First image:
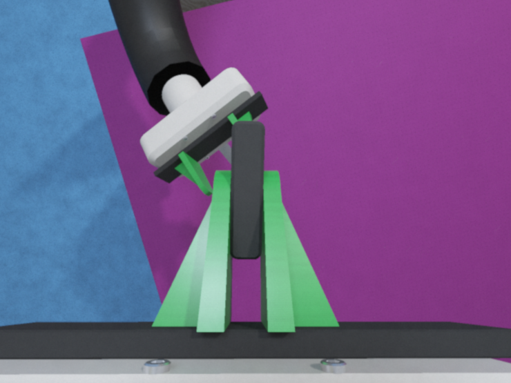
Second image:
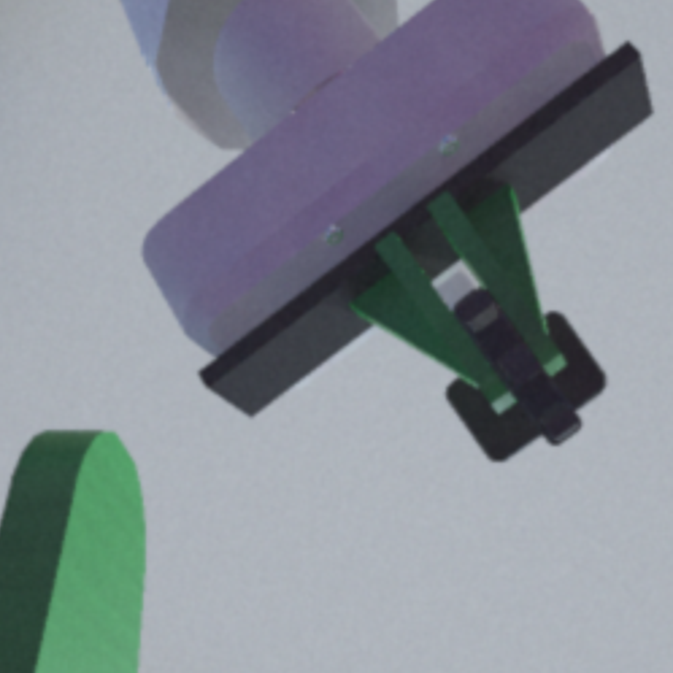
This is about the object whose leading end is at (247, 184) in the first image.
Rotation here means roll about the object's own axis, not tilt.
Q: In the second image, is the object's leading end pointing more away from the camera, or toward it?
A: toward
